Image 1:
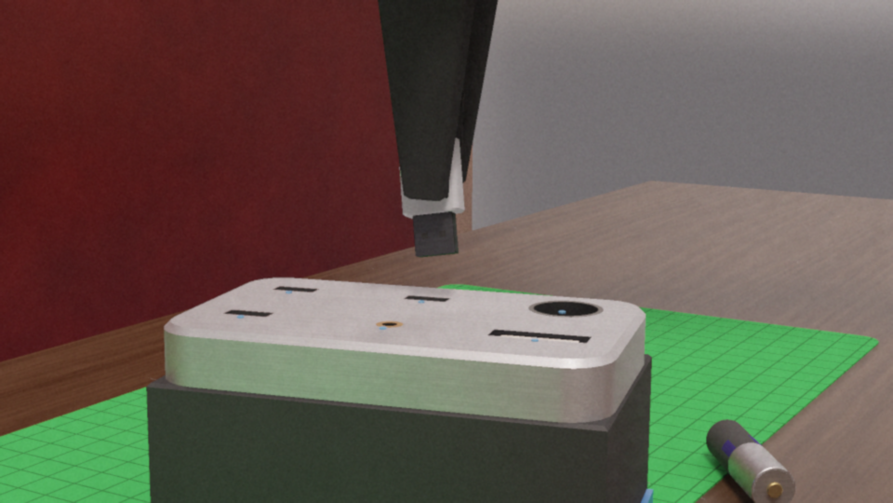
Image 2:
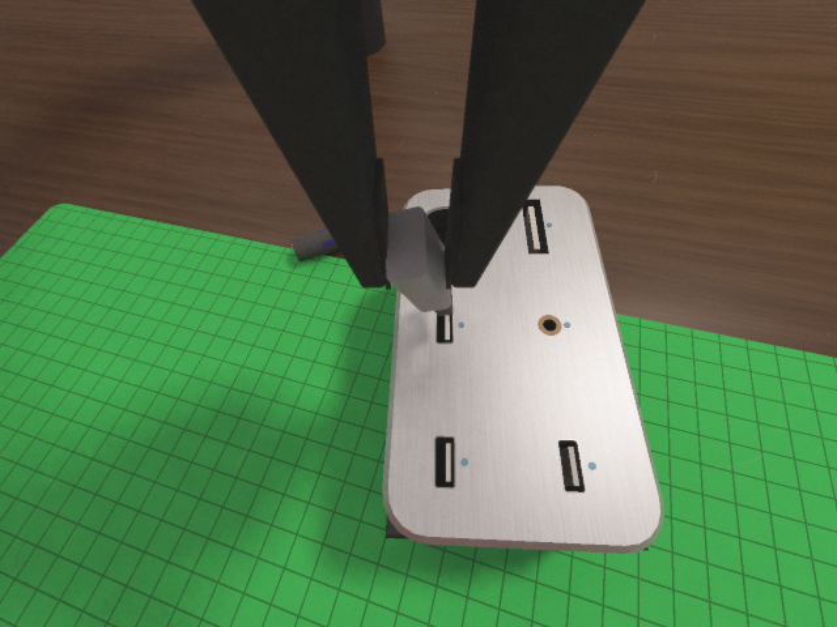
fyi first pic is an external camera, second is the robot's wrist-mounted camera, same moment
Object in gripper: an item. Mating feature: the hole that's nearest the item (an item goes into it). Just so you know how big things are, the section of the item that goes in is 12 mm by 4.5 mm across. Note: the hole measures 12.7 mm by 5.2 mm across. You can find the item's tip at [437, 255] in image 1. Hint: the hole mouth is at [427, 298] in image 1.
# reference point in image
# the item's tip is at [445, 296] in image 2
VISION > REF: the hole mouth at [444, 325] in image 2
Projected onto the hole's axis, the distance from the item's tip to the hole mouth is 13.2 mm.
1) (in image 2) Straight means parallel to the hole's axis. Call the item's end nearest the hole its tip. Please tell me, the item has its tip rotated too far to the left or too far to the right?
Too far to the right.

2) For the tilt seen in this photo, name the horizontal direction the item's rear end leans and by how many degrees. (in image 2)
Left, 14°

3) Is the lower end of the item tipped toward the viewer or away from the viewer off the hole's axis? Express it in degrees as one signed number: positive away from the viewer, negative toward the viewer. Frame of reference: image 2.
+9

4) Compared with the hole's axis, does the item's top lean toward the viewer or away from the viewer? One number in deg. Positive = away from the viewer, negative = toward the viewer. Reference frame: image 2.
-9

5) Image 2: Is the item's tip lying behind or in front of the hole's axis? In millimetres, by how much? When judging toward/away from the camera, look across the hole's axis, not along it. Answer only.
behind, 3.1 mm

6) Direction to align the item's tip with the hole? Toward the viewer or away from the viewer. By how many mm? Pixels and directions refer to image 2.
toward, 3.1 mm

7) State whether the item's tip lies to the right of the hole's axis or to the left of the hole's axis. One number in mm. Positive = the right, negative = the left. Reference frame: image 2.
+0.1

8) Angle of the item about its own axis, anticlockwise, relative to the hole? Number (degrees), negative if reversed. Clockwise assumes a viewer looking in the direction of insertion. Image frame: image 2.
+2
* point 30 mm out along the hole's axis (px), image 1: [427, 197]
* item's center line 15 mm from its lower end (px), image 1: [433, 204]
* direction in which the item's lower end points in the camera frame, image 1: [0.08, 0.99, -0.10]
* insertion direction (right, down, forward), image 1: [-0.01, 0.98, 0.18]
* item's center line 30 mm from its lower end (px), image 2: [411, 250]
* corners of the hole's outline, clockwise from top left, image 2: [437, 308], [452, 308], [452, 343], [436, 342]
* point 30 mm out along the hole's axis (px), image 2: [444, 273]
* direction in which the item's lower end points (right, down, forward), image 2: [0.32, 0.30, 0.90]
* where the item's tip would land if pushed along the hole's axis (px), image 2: [445, 316]
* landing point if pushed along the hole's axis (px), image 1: [436, 299]
